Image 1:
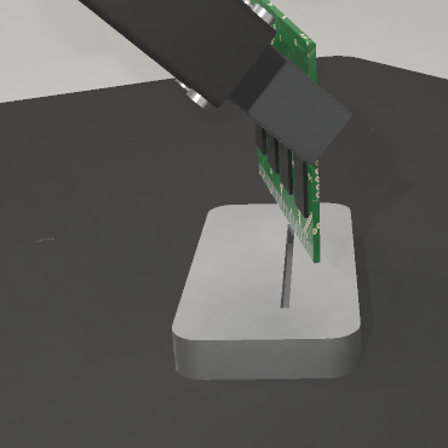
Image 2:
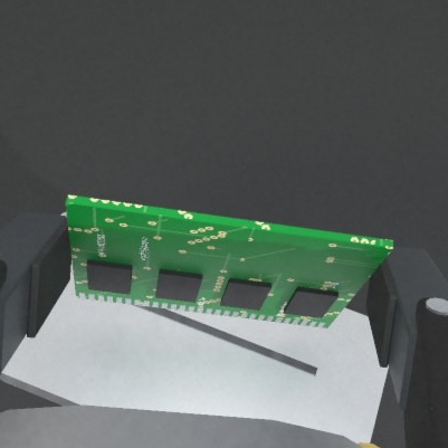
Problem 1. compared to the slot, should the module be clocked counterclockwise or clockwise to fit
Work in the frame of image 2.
clockwise
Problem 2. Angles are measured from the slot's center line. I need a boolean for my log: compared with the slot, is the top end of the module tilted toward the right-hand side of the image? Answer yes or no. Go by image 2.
yes
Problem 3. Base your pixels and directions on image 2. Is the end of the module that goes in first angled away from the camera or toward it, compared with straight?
away
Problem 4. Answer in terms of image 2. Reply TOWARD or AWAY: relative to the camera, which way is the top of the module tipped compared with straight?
TOWARD
